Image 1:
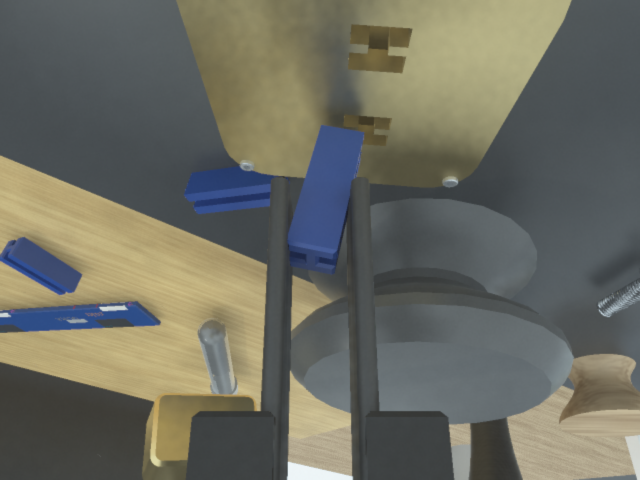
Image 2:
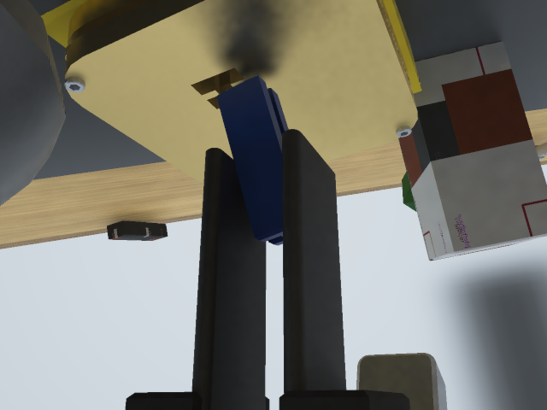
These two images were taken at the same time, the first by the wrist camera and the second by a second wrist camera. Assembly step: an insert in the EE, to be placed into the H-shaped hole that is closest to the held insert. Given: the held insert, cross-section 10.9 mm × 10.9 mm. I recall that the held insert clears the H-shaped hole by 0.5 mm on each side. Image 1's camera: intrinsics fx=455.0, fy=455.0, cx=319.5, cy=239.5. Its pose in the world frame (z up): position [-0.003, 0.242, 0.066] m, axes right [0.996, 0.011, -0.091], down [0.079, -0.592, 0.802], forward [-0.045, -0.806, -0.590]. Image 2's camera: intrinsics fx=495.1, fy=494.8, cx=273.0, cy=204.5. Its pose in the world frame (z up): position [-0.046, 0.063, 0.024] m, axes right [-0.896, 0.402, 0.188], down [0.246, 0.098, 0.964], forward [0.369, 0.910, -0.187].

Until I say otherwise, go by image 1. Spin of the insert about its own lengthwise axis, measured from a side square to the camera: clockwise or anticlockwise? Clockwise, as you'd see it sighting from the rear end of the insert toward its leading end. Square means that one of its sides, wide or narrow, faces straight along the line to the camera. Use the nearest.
Anticlockwise
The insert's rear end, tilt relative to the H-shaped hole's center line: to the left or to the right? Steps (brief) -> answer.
Leading end at (341, 141)
30 mm back along its center line: (316, 238)
If it were straight, that would be at (332, 249)
The difference has a component of 15.7 px to the left
At about 4.38 px/mm, that's 15.7 / 4.38 = 3.6 mm
Its rear end leans asin(3.6 / 30) = 7° that way, so its leading end points to the right
Final answer: Left
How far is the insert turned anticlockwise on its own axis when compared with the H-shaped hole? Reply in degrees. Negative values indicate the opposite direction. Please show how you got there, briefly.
Across its leading end, its midline runs from (323, 138) to (359, 145)
Matched to the H-shaped hole, that would run from (323, 138) to (359, 145)
So it's rolled about 0°
Final answer: 0
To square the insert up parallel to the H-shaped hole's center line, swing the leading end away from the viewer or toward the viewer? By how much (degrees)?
Toward, 8°
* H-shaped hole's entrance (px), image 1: (365, 131)
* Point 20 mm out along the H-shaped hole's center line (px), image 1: (361, 198)
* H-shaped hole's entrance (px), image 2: (225, 89)
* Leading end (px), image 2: (247, 92)
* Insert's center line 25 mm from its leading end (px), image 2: (275, 189)
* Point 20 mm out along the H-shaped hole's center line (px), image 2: (230, 163)
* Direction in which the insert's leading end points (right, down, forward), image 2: [-0.26, -0.91, 0.31]
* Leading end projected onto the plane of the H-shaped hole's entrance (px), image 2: (245, 80)
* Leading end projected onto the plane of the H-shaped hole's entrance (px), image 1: (342, 130)
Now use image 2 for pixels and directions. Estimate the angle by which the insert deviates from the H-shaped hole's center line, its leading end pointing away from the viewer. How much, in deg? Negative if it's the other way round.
-4
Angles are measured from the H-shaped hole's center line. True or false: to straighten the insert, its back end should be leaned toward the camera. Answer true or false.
true
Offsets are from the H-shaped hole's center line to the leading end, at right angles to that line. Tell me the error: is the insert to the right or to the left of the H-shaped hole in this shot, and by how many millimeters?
To the right, 5.1 millimeters
